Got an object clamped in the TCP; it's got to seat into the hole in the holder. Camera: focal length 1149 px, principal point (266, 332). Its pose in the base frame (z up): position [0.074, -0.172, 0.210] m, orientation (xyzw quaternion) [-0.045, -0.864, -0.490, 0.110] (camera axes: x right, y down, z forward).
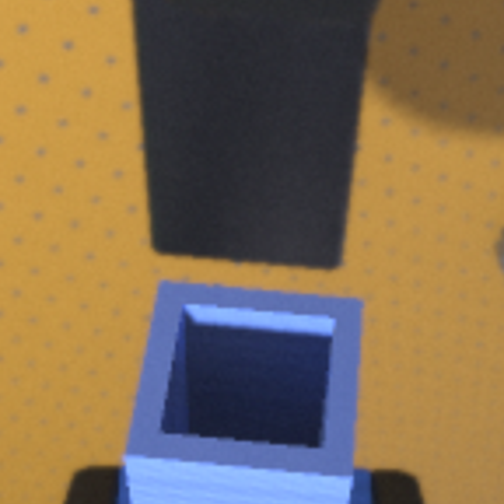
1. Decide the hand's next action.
It's lined up and straight, so slide it straight in.
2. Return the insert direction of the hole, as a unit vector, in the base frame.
[0.02, 0.99, 0.10]
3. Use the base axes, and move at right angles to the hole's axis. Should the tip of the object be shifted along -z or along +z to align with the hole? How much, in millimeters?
0.0 mm
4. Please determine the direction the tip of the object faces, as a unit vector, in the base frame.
[0.02, 0.99, 0.10]
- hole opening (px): (250, 373)
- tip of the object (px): (255, 192)
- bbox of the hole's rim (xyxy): [159, 303, 334, 448]
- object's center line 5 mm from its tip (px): (256, 123)
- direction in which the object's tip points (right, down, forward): [-0.03, 0.60, 0.80]
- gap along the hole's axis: 17.0 mm
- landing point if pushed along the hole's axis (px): (250, 373)
